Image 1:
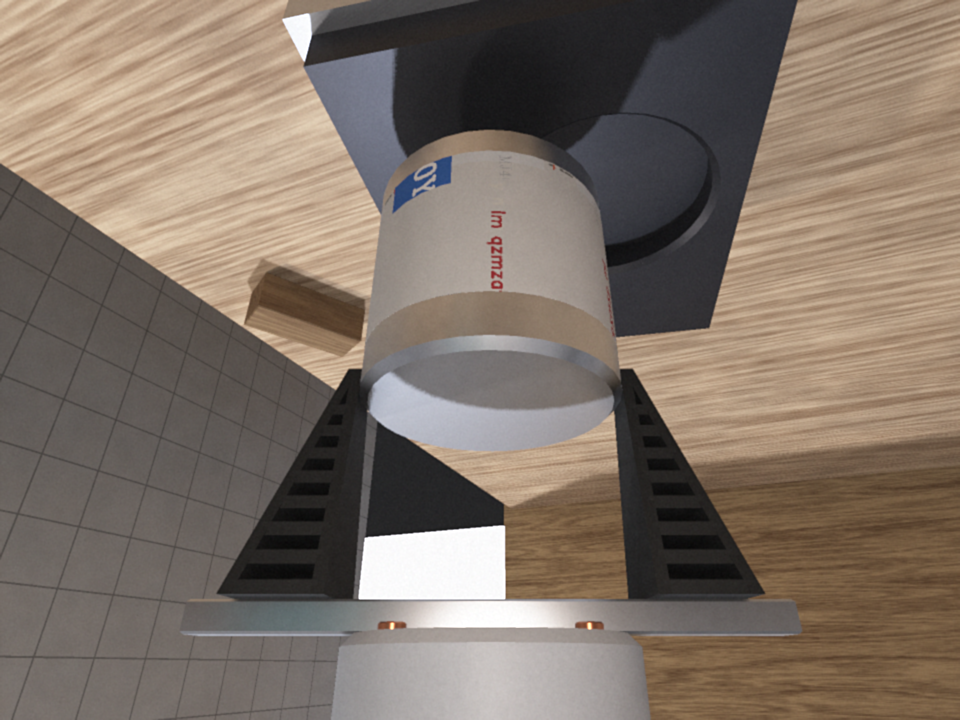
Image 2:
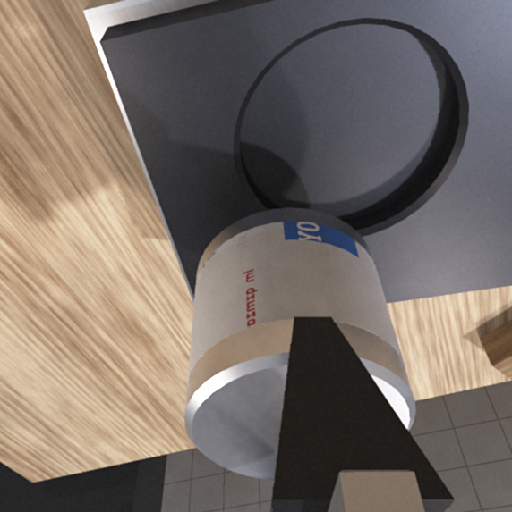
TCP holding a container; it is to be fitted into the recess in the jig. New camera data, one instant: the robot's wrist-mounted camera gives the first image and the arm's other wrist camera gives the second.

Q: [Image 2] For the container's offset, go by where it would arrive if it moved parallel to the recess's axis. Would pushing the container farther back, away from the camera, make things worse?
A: Yes

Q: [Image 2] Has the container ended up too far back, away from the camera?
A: Yes

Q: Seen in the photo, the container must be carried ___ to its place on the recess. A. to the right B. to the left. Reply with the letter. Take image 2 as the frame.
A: A
